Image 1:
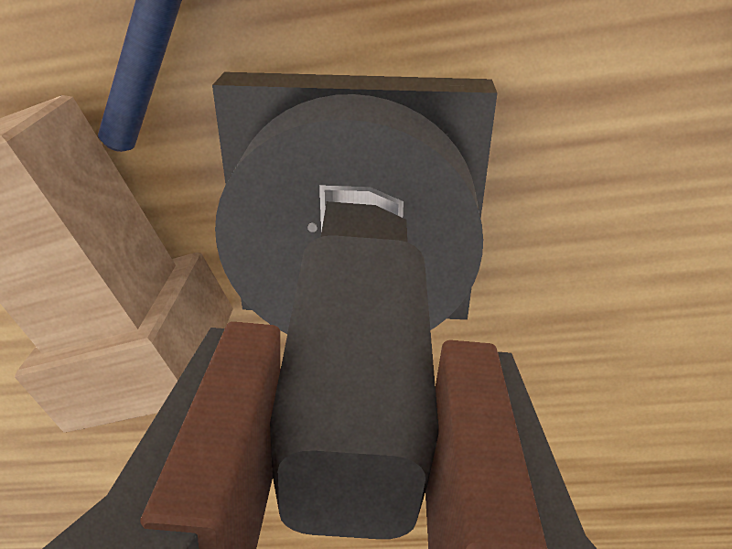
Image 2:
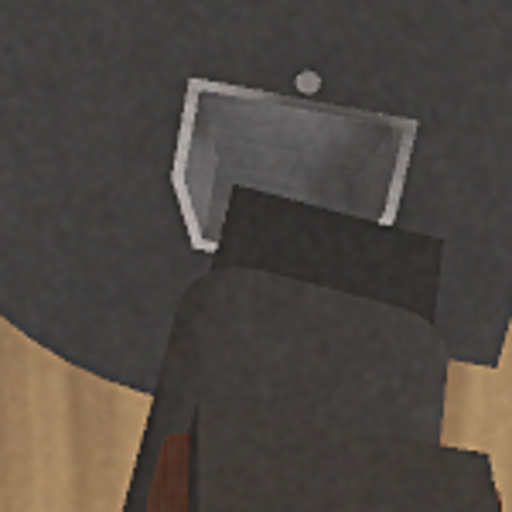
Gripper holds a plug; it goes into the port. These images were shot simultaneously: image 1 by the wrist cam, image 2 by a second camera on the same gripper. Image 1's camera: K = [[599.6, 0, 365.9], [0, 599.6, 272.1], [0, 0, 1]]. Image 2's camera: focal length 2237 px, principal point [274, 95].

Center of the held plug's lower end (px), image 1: [364, 243]
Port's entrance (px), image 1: [361, 228]
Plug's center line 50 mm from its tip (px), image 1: [351, 468]
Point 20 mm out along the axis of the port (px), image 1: [354, 283]
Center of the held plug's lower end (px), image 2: [317, 281]
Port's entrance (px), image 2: [286, 182]
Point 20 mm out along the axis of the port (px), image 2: [268, 320]
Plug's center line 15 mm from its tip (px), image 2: [295, 398]
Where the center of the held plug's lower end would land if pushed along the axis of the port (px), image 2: [325, 202]
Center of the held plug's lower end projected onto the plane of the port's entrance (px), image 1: [367, 213]

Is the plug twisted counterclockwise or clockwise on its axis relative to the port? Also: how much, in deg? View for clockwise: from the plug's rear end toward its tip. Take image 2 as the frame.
Clockwise, 3°

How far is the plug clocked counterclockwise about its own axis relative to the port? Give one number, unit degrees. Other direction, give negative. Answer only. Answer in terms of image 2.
-3

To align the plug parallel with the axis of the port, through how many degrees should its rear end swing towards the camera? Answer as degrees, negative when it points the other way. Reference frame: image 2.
2

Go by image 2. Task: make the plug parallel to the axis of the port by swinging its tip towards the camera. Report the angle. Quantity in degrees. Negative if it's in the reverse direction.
-2

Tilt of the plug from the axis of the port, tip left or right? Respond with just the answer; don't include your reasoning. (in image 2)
Right

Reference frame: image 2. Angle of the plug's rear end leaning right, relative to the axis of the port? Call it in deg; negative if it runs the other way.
-3

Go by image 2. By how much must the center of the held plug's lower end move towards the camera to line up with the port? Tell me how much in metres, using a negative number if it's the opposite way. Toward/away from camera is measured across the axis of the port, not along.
0.0016

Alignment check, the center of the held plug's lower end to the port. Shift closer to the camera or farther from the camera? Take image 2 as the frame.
Closer

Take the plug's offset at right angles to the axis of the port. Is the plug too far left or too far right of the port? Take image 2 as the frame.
right

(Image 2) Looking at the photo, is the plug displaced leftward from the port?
No
